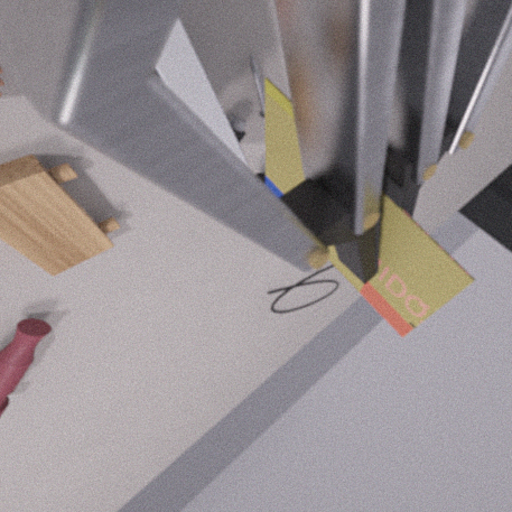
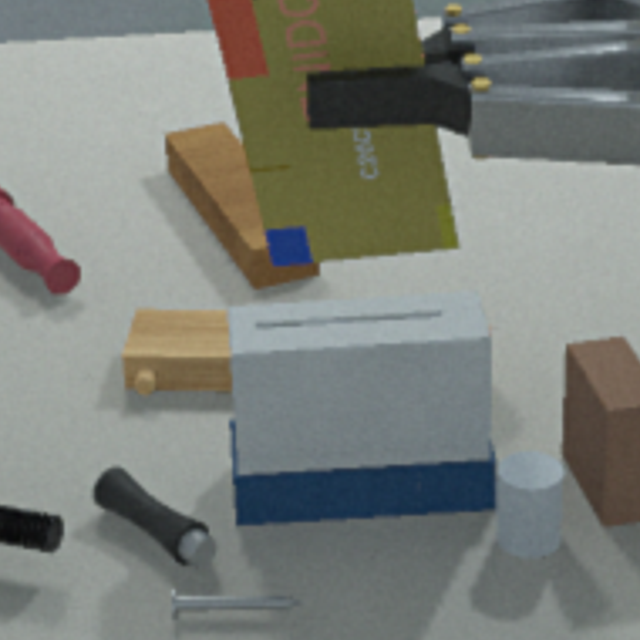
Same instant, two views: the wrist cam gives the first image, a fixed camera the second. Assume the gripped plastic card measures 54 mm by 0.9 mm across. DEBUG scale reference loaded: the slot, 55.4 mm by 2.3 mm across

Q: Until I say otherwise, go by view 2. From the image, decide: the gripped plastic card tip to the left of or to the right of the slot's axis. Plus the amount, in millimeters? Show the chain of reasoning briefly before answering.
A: Tip at [365, 257], slot at [348, 319]
Gap along the axis ≈ 29.6 mm
Pushed straight in, it lands at [367, 345]
Its miss has a component of 18.5 px to the right
Scale that way ≈ 3.4 px/mm
Offset = 18.5 / 3.4 = 5.4 mm
=> 5.4 mm right
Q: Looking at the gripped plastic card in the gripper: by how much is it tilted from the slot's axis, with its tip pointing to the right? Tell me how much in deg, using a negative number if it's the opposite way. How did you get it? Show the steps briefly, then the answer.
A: Tip at [365, 257]
50 mm back along its center line: [331, 101]
If it were straight, that would be at [361, 97]
The difference has a component of 30.3 px to the left
At about 3.71 px/mm, that's 30.3 / 3.71 = 8.2 mm
Its rear end leans asin(8.2 / 50) = 9° that way, so its tip points to the right
=> 9
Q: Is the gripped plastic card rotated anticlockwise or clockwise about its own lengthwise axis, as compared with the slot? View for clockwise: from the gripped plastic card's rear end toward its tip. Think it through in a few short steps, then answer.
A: Across its tip, its midline runs from [278, 265] to [455, 249]
Matched to the slot, that would run from [277, 276] to [454, 238]
So it's rolled about 13° clockwise
=> clockwise
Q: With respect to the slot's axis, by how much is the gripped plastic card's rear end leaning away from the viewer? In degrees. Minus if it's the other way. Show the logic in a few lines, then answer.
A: If it were straight, the gripped plastic card would be seen about 60° from end-on
It's seen about 60° from end-on
Its rear end leans 60 - 60 = 0°
=> 0
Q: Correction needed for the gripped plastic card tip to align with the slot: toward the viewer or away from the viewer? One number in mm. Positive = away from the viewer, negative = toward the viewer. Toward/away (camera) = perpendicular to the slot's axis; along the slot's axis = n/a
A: 14.7
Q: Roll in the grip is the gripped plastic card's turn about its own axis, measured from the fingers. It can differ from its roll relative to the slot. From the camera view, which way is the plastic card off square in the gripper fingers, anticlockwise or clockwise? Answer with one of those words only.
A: clockwise
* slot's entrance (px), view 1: [192, 133]
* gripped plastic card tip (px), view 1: [265, 145]
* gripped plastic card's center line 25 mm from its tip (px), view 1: [310, 191]
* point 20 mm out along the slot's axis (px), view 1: [221, 161]
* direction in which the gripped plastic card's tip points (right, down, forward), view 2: [0.23, 0.85, 0.48]
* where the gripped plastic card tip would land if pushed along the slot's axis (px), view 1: [221, 105]
